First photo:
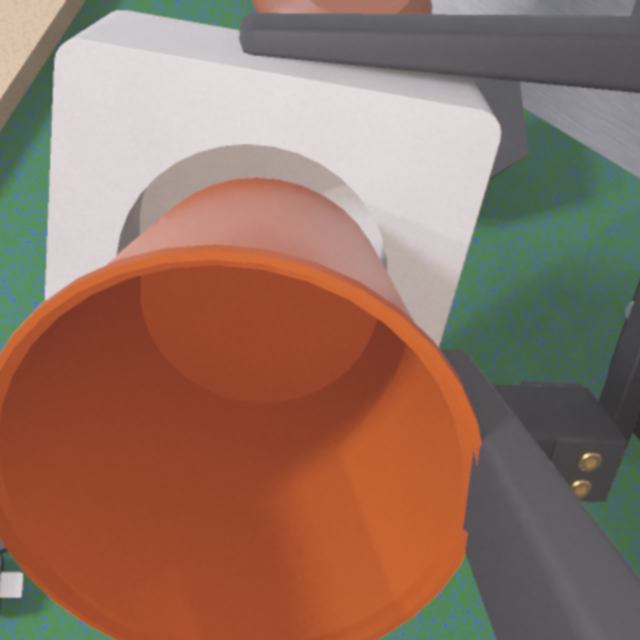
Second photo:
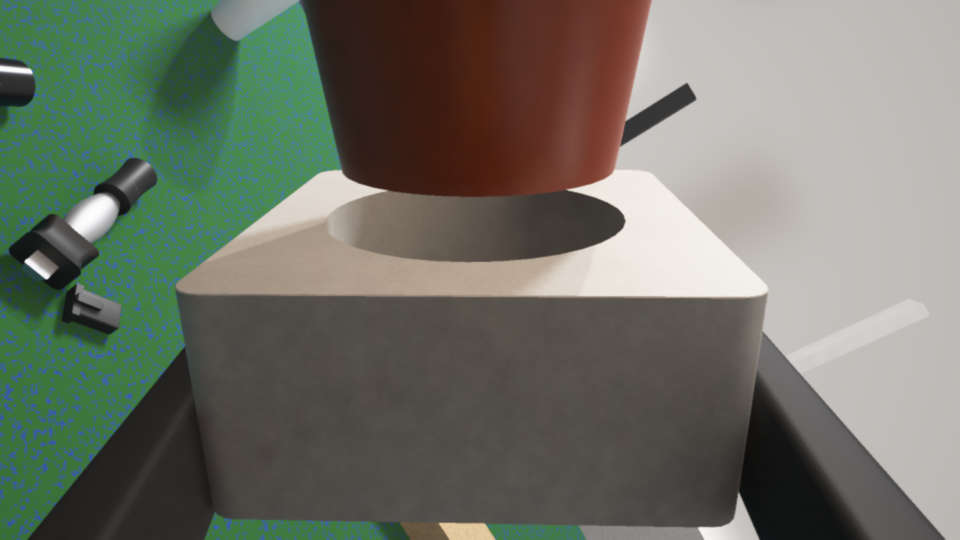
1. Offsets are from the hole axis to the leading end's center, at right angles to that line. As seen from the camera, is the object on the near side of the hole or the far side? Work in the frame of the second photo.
near

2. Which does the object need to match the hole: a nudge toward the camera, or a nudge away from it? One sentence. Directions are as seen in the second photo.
It needs a nudge away from the camera.
